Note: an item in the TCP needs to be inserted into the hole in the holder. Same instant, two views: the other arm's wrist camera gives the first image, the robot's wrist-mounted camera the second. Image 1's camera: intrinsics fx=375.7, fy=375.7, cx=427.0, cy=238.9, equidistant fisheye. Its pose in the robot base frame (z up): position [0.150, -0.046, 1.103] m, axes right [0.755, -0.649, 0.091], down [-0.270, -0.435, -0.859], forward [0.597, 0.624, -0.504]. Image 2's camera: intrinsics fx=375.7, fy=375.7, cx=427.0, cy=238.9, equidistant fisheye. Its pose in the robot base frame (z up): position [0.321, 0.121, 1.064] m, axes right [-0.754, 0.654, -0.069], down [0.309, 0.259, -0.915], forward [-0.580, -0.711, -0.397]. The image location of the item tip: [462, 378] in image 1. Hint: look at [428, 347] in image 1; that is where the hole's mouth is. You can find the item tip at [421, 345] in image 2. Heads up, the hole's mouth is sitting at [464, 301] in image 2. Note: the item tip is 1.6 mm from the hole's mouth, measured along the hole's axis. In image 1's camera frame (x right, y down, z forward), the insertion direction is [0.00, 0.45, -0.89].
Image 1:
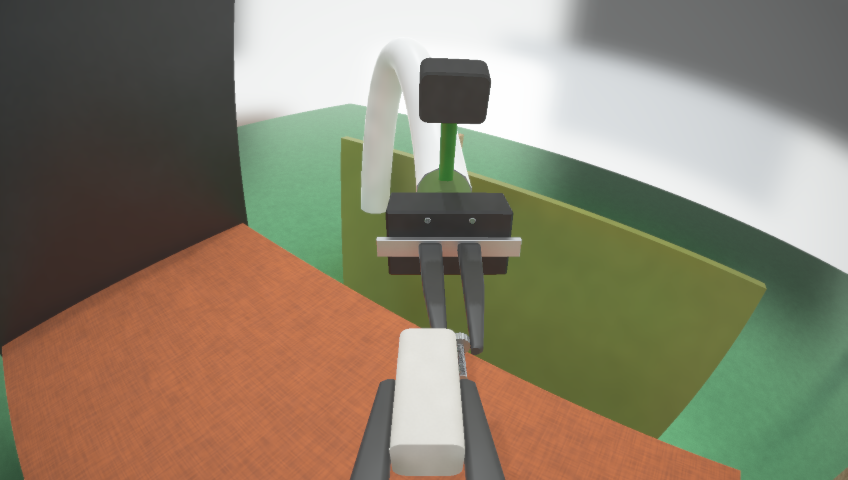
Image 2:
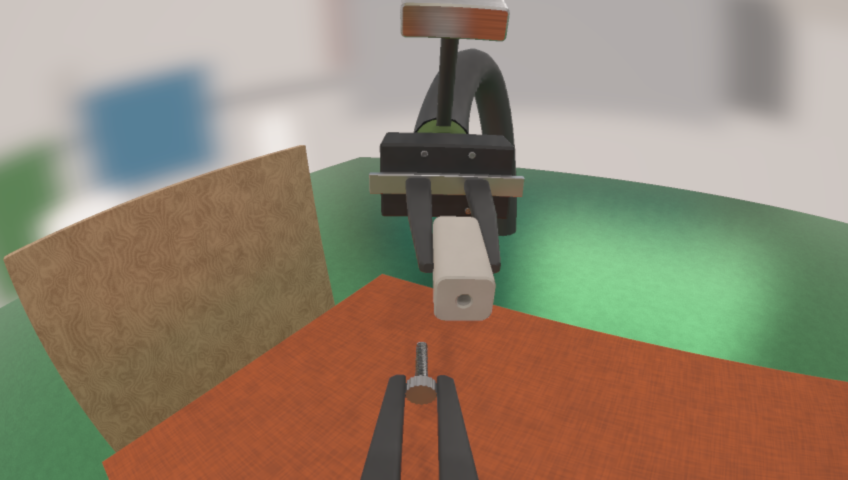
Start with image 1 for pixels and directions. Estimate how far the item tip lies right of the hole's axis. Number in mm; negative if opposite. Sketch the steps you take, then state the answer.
Leading end at [462, 378], hole at [428, 347]
Gap along the axis ≈ 1.6 mm
Pushed straight in, it lands at [462, 381]
Its miss has a component of 32.7 px right
Scale that way ≈ 2.21 px/mm
Offset = 32.7 / 2.21 = 14.8 mm
Answer: +14.8
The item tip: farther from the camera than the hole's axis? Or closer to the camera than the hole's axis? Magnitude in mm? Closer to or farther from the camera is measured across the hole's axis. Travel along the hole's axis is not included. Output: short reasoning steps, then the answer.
Image 1: leading end at [462, 378], hole at [428, 347]
Image 2: leading end at [421, 345], hole at [464, 301]
Let g be the gap along the axis, d the offset away from image 1's camera, and s the offset to the right in image 1
s ≈ 14.8 mm
In image 1 it looks -15.5 mm out along the axis: 0.68 g - 0.73 d + 0.05 s = -15.5
In image 2 it looks 16.6 mm out along the axis: 0.6 g + 0.78 d - 0.2 s = 16.6
Solving: g = 1.7 mm, d = 23.8 mm
Answer: farther, 23.8 mm
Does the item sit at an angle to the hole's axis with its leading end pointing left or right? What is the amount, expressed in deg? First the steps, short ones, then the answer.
Leading end at [462, 378]
20 mm back along its center line: [459, 350]
If it were straight, that would be at [459, 350]
The difference has a component of 0.0 px left
At about 1.93 px/mm, that's 0.0 / 1.93 = 0.0 mm
Its back end leans asin(0.0 / 20) = 0° that way
Answer: 0°
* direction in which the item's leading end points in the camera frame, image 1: [0.00, 0.45, -0.89]
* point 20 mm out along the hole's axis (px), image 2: [468, 334]
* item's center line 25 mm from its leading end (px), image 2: [421, 390]
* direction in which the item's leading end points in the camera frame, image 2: [0.00, -0.46, 0.89]
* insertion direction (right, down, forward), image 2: [0.00, -0.46, 0.89]
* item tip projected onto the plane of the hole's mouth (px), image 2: [422, 343]
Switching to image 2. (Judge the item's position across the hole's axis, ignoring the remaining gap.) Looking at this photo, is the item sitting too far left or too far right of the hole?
It's sitting too far left.
